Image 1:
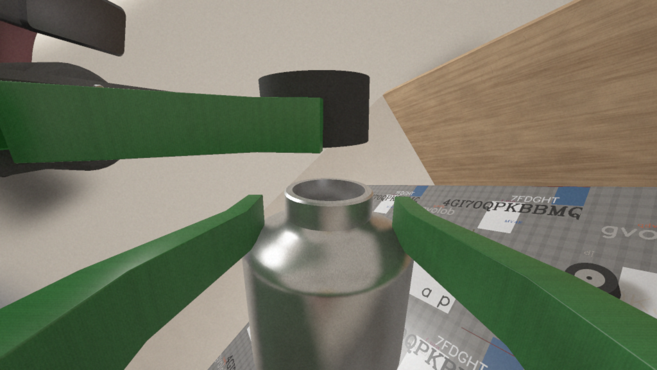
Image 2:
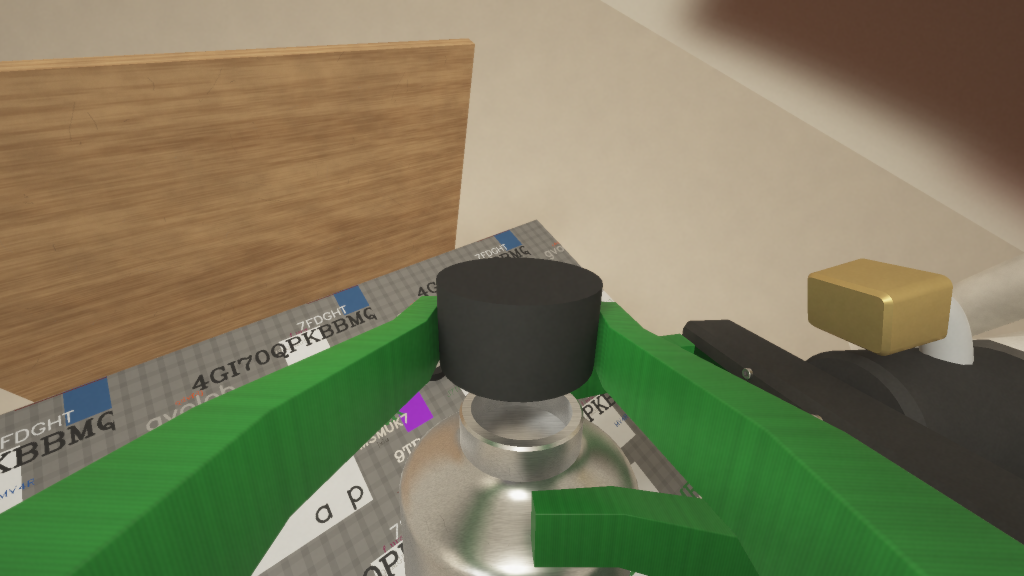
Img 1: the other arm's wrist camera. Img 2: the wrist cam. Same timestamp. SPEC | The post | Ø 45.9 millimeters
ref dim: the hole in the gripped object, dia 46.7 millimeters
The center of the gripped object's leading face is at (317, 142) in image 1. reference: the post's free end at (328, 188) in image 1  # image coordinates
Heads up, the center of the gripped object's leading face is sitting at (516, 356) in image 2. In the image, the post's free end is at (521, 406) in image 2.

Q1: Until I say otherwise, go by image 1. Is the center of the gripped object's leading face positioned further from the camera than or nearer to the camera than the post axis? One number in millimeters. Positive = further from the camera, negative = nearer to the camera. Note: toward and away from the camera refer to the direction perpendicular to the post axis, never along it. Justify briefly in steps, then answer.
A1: Image 1: leading end at (317, 142), post at (328, 188)
Image 2: leading end at (516, 356), post at (521, 406)
Let g be the gap along the axis, d the offset away from image 1's camera, and s the offset to the right in image 1
s ≈ -6.1 mm
In image 1 it looks 23.3 mm out along the axis: 0.96 g + 0.29 d + 0.01 s = 23.3
In image 2 it looks -2.3 mm across the axis (right is positive): -0.99 d - 0.16 s = -2.3
Solving: g = 23.3 mm, d = 3.3 mm
=> 3.3
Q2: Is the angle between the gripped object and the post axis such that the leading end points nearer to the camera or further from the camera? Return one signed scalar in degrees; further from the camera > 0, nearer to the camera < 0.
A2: 0
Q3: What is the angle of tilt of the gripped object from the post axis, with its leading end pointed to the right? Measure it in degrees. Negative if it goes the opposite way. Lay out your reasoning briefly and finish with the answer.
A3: Leading end at (317, 142)
20 mm back along its center line: (315, 99)
If it were straight, that would be at (317, 99)
The difference has a component of 1.7 px to the left
At about 2.09 px/mm, that's 1.7 / 2.09 = 0.8 mm
Its tail end leans asin(0.8 / 20) = 2° that way, so its leading end points to the right
=> 2
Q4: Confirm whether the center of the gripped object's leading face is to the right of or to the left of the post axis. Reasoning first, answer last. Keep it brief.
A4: Leading end at (317, 142), post at (328, 188)
Gap along the axis ≈ 23.4 mm
Pushed straight on, it lands at (317, 186)
Its miss has a component of 11.5 px to the left
Scale that way ≈ 1.9 px/mm
Offset = 11.5 / 1.9 = 6.1 mm
=> Left
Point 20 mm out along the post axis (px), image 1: (329, 149)
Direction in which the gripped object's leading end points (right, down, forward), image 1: [0.03, 0.96, 0.29]
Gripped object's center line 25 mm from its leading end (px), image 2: (518, 286)
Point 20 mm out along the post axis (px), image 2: (523, 357)
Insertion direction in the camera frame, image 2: [-0.03, 0.96, 0.29]
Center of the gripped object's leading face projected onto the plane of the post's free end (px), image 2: (514, 416)
